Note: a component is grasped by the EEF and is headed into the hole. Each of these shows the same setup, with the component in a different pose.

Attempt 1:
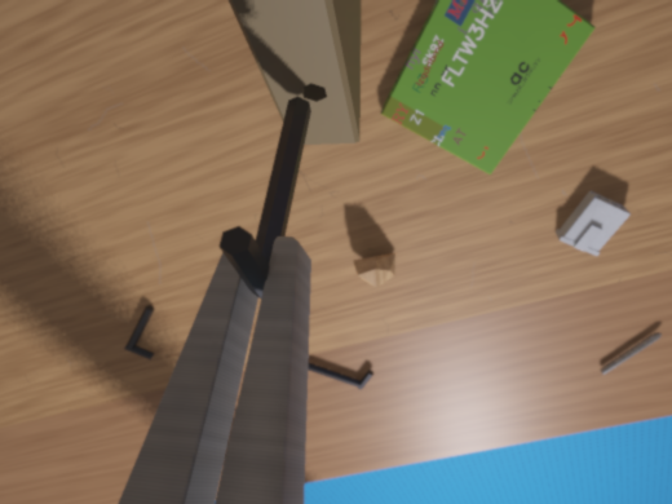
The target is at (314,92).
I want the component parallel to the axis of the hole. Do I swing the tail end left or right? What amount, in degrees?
7.7° right
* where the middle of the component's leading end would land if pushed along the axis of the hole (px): (300,92)

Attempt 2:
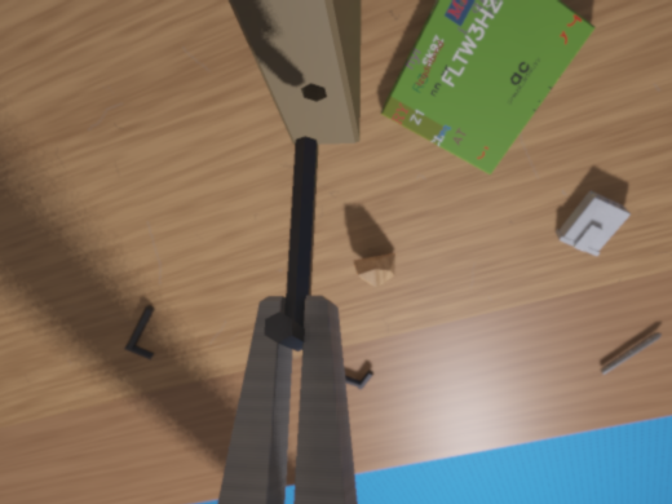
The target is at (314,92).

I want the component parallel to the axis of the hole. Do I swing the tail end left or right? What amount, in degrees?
1.0° right

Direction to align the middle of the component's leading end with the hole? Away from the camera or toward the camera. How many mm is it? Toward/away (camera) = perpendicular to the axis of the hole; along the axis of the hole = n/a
0.8 mm toward
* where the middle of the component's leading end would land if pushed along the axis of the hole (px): (308,95)

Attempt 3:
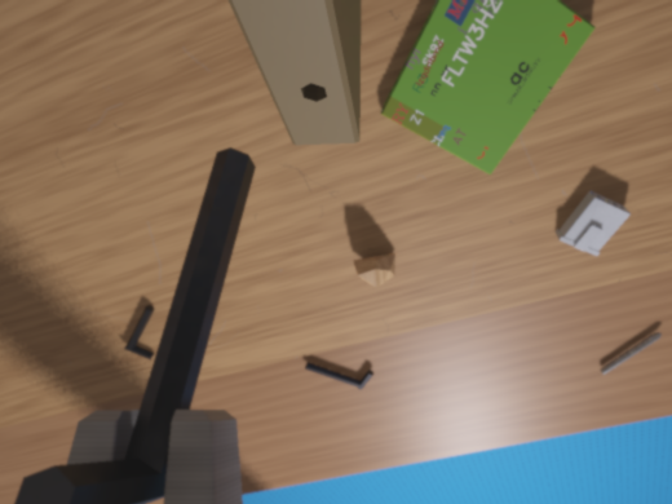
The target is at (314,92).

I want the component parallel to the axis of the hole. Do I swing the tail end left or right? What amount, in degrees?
10.0° right

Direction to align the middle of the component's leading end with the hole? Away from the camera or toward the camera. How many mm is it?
24.4 mm away

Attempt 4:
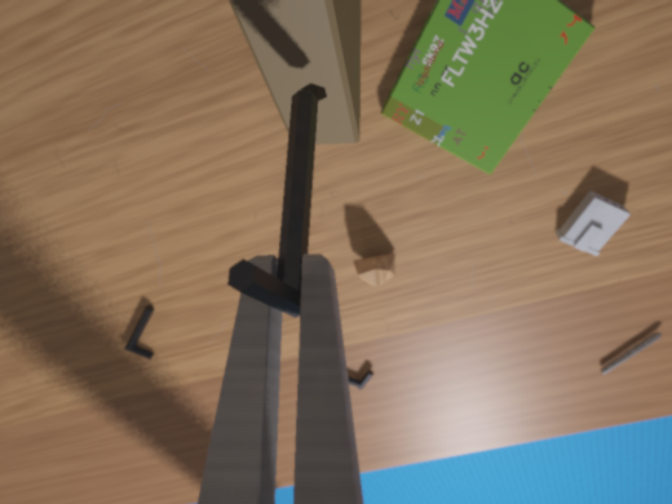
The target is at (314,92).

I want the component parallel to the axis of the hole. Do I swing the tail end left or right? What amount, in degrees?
1.8° right

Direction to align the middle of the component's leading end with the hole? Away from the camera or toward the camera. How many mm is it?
5.6 mm away
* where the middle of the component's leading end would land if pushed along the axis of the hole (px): (306,70)

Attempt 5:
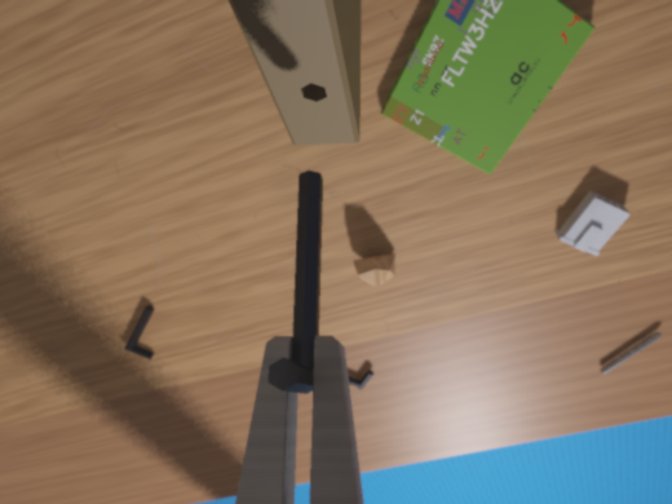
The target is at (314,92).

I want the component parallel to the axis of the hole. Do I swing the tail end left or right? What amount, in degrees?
0.0°

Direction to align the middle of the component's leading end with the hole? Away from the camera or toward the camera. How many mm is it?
0.0 mm
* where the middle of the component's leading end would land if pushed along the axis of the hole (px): (314,92)

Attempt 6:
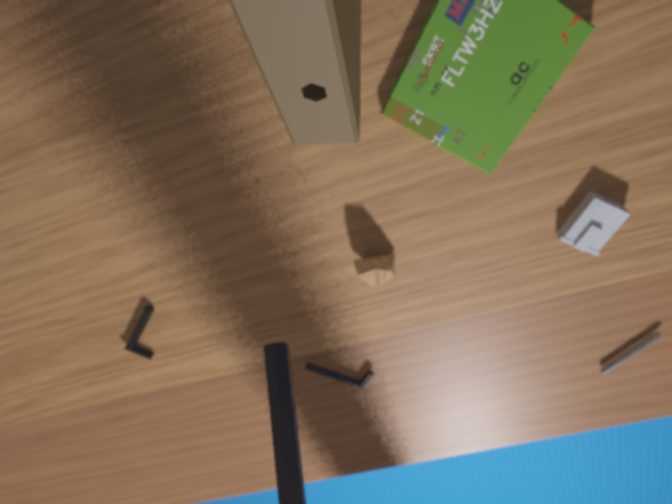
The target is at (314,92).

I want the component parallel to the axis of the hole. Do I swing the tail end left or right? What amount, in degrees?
8.3° left

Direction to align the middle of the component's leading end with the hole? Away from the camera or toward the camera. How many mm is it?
5.8 mm toward
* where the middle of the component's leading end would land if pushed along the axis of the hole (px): (287,108)
